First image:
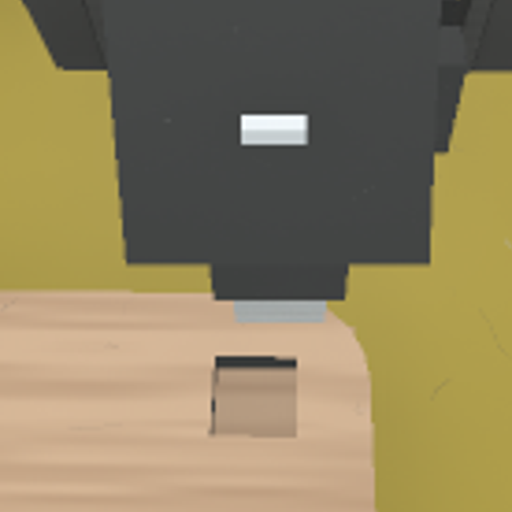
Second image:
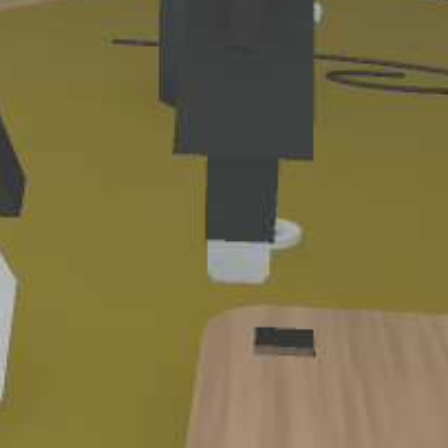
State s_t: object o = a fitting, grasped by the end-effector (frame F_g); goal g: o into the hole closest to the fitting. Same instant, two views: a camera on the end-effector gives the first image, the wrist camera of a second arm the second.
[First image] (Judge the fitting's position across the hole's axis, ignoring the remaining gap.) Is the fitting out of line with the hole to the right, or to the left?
right
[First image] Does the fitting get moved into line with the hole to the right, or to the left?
left
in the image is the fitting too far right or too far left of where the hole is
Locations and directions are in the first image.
too far right
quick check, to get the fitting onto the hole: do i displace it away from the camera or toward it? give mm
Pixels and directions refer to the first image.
toward the camera, 11 mm
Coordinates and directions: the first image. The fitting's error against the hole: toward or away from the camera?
Away
